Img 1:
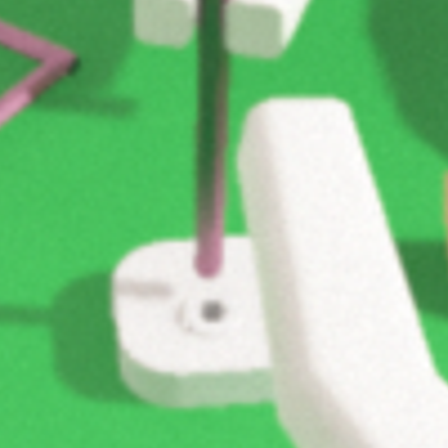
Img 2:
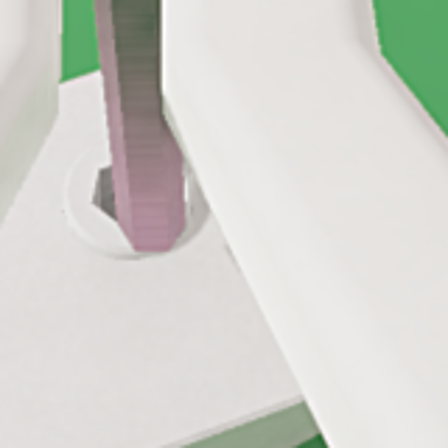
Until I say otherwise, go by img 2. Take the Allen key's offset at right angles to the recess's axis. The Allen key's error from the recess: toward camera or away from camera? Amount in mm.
Toward camera, 5.1 mm.

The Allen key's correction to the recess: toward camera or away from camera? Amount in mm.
Away from camera, 5.1 mm.

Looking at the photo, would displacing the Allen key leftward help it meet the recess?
Yes

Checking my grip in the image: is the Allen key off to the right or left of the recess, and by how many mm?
Right, 1.7 mm

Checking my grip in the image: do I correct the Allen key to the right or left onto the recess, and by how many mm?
Left, 1.7 mm

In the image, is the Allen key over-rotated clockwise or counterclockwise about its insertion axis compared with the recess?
clockwise

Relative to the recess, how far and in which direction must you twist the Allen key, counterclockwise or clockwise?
Twist it 20° counterclockwise.

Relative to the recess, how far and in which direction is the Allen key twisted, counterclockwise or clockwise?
It's twisted 20° clockwise.
